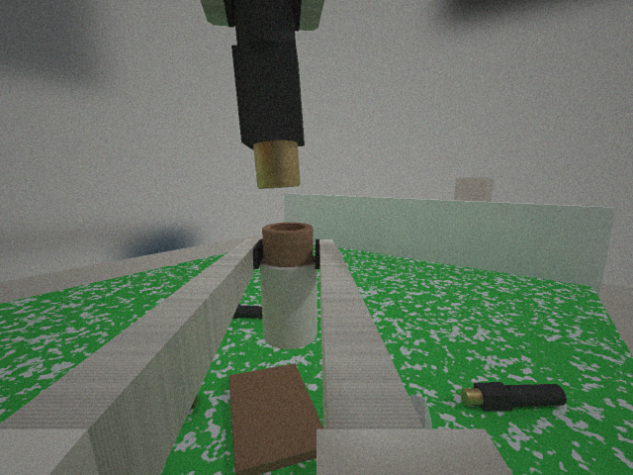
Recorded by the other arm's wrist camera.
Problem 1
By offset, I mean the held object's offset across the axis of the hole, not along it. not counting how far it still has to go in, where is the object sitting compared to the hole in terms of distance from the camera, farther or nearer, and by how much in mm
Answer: nearer, 27 mm
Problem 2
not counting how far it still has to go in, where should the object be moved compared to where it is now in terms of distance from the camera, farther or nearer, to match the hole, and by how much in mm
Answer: farther, 27 mm
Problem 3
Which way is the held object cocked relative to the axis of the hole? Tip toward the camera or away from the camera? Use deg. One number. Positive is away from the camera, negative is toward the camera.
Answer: -6.3
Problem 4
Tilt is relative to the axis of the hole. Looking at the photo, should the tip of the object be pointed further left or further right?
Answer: It should be pointed further left.
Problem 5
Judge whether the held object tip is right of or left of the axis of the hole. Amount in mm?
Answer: Left, 3 mm
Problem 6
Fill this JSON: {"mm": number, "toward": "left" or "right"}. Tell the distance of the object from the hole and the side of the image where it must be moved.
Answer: {"mm": 3, "toward": "right"}
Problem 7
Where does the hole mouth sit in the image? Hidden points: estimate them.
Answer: [287, 226]
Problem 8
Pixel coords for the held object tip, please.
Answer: [279, 187]
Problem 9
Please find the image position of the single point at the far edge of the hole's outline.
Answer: [287, 223]
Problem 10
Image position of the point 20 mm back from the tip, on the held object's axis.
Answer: [273, 118]
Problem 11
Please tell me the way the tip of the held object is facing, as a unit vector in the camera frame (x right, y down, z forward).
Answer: [0.07, 0.99, 0.14]
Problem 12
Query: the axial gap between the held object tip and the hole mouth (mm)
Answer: 18 mm
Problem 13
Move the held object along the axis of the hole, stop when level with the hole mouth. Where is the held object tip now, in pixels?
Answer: [280, 244]
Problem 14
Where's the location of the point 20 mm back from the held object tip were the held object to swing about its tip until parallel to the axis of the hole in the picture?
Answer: [277, 116]
